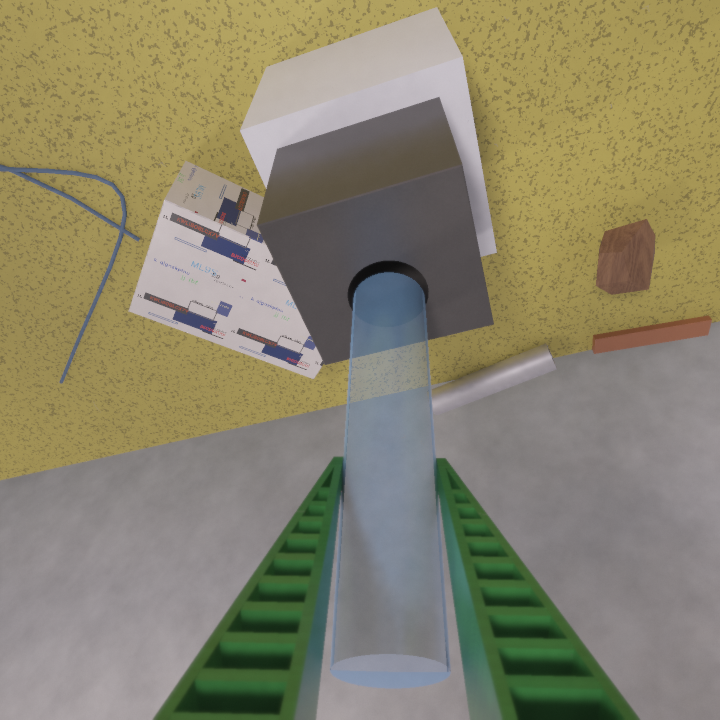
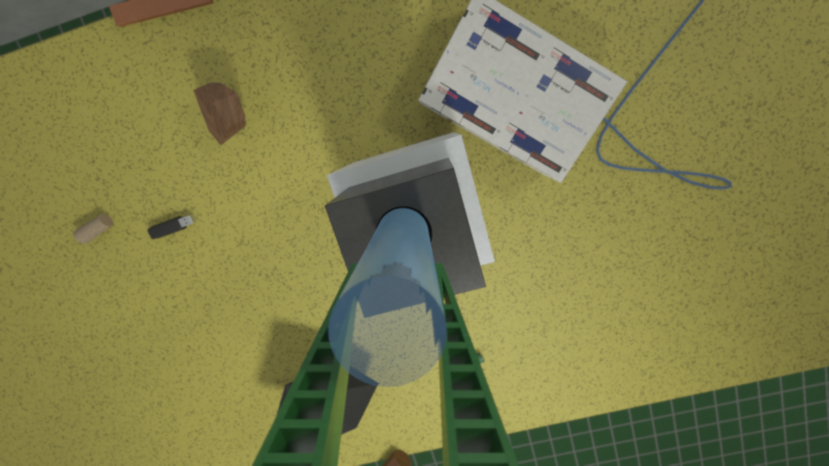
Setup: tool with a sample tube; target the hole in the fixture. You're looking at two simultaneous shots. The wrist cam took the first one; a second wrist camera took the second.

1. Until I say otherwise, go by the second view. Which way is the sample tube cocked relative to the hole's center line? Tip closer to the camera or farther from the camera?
farther
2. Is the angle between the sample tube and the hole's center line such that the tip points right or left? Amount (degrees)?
left, 1 deg
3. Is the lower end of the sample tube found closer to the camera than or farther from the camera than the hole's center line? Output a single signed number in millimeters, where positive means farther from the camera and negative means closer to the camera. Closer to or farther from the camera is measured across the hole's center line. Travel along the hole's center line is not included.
-0.8
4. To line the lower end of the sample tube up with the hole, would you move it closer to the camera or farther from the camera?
farther
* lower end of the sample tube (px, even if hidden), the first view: [389, 299]
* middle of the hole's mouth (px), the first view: [388, 295]
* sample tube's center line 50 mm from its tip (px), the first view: [389, 400]
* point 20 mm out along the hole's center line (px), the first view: [390, 328]
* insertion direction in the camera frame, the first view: [-0.02, -0.67, 0.74]
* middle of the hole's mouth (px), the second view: [403, 234]
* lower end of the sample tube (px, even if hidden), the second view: [403, 233]
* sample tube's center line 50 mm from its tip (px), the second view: [399, 254]
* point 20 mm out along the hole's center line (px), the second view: [401, 244]
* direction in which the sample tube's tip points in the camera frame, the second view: [0.00, -0.18, 0.98]
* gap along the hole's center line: 1.2 mm
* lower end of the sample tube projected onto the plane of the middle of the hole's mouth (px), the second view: [403, 232]
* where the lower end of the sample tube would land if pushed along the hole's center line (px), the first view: [388, 297]
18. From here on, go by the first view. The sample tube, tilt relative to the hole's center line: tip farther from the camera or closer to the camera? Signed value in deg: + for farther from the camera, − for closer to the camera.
-4
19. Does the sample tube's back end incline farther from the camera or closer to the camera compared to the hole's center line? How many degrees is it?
farther, 4 deg
